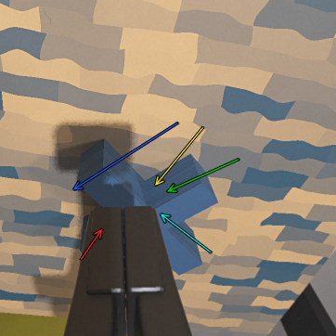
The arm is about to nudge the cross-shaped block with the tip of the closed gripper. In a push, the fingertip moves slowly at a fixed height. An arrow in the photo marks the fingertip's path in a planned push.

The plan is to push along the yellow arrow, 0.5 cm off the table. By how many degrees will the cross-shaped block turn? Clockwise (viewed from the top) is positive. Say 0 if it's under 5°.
18
